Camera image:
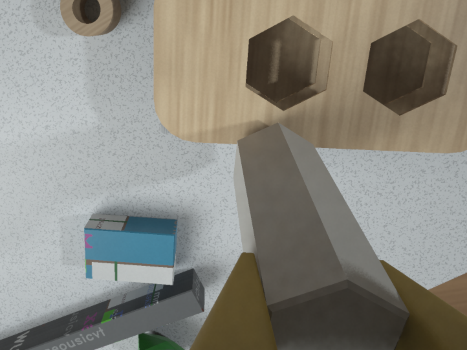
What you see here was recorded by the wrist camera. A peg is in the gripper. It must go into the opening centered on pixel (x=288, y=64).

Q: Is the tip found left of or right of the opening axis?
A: left

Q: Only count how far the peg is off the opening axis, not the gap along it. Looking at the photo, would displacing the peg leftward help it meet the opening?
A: No

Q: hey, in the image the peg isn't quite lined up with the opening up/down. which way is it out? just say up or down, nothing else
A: down

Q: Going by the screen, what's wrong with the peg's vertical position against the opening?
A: It's low

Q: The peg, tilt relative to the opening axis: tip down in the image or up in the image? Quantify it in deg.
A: up, 9°

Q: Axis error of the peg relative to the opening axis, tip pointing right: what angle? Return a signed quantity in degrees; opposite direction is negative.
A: -1

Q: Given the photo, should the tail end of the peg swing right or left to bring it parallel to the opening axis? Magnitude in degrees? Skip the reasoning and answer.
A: left, 1°
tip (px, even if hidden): [271, 160]
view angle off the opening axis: 13°
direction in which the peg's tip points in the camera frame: [0.04, -0.44, 0.90]
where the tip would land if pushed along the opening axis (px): [270, 158]
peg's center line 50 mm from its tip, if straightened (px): [294, 211]
